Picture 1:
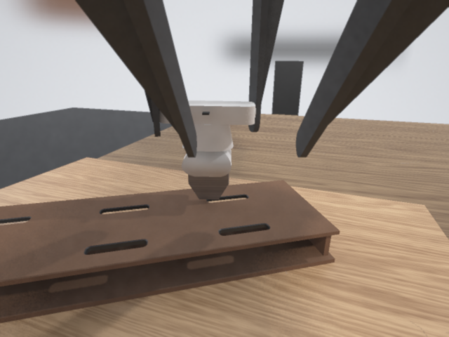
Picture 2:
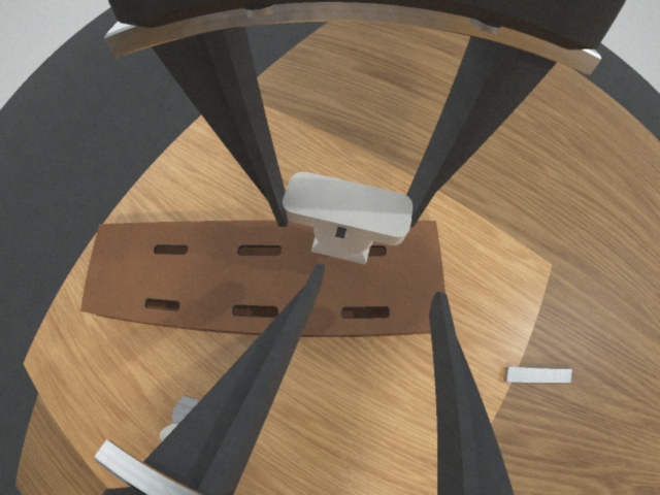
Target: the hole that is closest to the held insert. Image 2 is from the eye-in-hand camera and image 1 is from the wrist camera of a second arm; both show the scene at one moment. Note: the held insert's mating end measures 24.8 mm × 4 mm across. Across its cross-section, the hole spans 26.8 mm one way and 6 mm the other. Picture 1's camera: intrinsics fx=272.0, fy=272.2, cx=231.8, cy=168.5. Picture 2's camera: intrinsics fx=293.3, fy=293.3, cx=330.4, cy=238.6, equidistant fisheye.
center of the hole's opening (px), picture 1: (227, 198)
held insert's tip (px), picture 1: (208, 198)
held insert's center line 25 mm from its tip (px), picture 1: (208, 161)
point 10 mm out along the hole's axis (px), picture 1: (228, 184)
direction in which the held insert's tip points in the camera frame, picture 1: [-0.02, 0.93, 0.37]
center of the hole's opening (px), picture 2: (363, 250)
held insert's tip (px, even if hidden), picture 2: (342, 250)
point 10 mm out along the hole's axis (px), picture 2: (365, 244)
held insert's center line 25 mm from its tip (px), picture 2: (344, 234)
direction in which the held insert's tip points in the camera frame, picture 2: [0.00, 0.36, 0.93]
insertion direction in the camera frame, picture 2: [0.00, 0.38, 0.92]
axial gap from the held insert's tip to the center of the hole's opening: 1.3 mm
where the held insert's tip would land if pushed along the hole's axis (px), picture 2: (342, 251)
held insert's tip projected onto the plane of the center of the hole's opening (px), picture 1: (208, 200)
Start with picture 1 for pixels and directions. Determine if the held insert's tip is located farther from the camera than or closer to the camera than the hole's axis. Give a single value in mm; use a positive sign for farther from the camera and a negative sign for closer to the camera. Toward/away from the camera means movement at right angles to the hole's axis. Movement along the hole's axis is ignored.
-3.0
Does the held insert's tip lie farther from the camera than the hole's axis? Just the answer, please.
no
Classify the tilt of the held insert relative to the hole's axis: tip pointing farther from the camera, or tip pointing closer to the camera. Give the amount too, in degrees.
1.1° farther
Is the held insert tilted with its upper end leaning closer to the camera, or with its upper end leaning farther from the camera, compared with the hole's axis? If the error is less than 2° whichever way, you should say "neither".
neither
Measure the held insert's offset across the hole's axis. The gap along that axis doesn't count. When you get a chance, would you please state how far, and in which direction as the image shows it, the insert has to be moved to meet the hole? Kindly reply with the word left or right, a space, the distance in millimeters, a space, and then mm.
right 12.0 mm
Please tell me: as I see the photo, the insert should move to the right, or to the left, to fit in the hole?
To the right
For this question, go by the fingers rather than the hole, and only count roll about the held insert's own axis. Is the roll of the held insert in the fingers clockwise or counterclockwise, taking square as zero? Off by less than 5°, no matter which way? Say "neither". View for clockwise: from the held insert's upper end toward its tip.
clockwise
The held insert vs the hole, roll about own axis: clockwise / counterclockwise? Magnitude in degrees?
14.4° clockwise
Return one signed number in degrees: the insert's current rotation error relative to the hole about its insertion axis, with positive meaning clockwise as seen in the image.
14.4
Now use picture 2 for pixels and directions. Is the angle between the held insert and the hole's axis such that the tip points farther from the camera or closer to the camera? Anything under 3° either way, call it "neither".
neither
